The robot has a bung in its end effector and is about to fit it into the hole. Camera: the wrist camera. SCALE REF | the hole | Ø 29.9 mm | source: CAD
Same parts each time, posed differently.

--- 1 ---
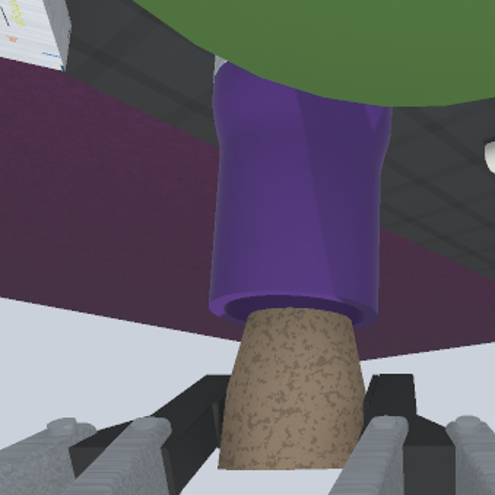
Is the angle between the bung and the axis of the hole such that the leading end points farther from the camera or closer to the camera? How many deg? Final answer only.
Closer, 1°

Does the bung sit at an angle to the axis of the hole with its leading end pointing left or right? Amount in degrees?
0°

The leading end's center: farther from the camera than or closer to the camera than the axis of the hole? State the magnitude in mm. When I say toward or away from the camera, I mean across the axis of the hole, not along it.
Farther, 3.8 mm

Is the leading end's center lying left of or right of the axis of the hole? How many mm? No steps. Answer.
Right, 1.0 mm
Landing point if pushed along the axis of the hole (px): x=301, y=318
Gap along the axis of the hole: 0.3 mm

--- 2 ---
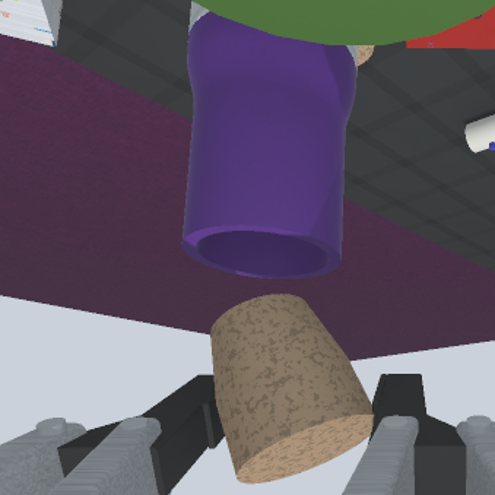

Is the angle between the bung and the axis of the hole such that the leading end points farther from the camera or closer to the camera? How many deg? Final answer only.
Farther, 17°

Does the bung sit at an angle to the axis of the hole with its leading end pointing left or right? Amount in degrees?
Left, 21°

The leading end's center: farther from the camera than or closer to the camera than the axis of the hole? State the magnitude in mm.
Farther, 0.1 mm

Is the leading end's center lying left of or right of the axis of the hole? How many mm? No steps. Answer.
0.0 mm
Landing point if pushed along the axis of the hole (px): x=264, y=255
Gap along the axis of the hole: 16.2 mm

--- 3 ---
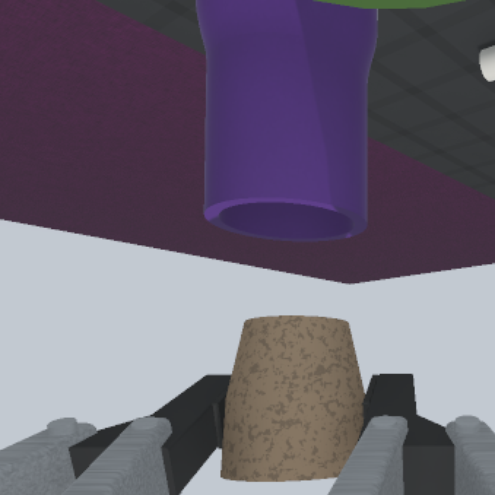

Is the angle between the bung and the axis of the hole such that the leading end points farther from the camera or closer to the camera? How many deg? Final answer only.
Farther, 2°

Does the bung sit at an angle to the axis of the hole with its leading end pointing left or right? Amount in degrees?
0°

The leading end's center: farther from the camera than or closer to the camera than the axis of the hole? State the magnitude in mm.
Closer, 2.3 mm

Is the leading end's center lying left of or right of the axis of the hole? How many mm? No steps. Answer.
Right, 2.2 mm
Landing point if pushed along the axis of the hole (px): x=298, y=220
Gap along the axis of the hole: 23.3 mm

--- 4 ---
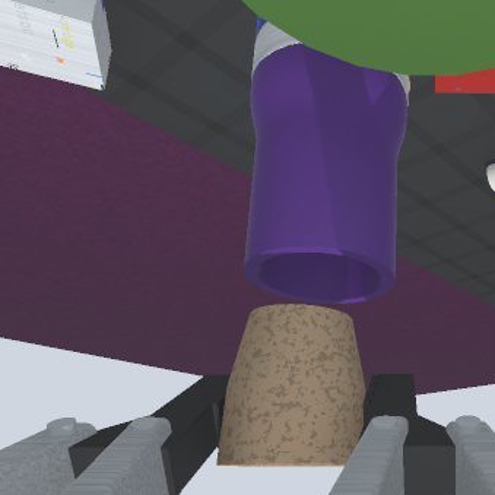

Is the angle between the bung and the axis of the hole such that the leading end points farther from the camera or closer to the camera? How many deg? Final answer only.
Closer, 3°

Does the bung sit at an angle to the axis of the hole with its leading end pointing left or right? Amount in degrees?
Left, 1°

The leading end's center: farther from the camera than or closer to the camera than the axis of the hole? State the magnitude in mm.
Closer, 4.9 mm

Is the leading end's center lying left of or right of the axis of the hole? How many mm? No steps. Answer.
Left, 3.8 mm
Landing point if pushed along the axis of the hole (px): x=305, y=269
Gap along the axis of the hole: 12.1 mm

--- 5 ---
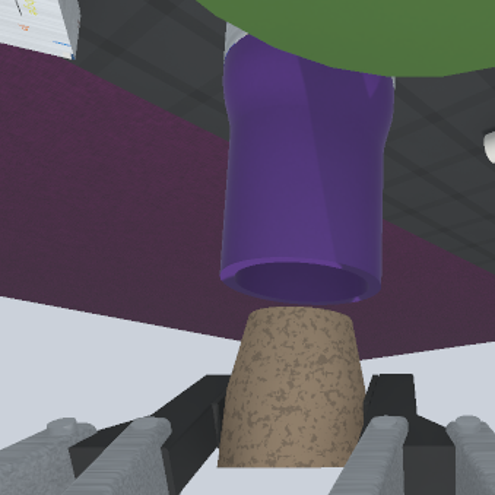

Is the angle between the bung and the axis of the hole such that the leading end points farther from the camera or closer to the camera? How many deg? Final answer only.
0°

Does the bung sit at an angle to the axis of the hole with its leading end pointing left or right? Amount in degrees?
0°

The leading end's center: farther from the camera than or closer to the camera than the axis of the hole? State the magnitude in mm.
0.0 mm

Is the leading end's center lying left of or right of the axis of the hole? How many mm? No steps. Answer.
0.0 mm
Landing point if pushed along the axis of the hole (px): x=303, y=284
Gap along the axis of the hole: 8.3 mm

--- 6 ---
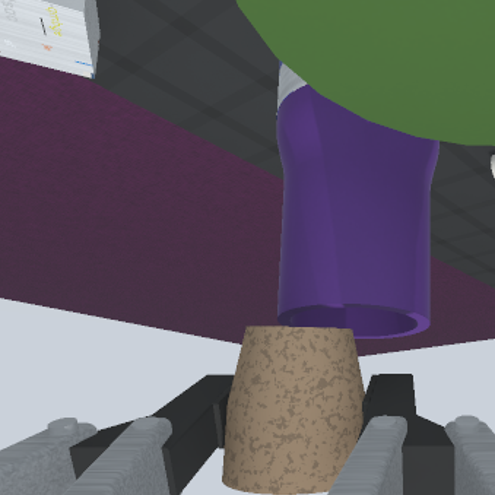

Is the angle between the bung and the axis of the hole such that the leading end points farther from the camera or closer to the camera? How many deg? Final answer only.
Closer, 12°

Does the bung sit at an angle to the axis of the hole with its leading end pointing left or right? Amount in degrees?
Left, 1°

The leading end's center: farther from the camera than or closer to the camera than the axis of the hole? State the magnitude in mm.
Closer, 6.9 mm

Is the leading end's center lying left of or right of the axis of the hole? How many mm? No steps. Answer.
Left, 12.2 mm
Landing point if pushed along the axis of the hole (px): x=301, y=314
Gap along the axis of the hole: 3.1 mm

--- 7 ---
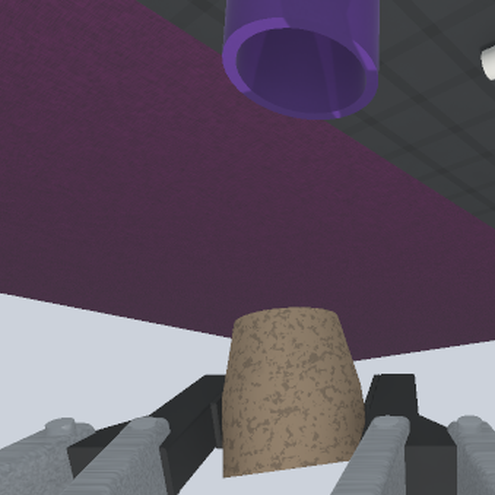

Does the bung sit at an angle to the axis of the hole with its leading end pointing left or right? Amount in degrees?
Left, 8°

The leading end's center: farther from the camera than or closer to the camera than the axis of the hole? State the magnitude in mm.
Farther, 5.7 mm

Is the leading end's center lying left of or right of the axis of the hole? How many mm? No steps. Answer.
Left, 0.7 mm
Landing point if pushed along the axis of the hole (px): x=299, y=89
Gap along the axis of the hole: 58.6 mm
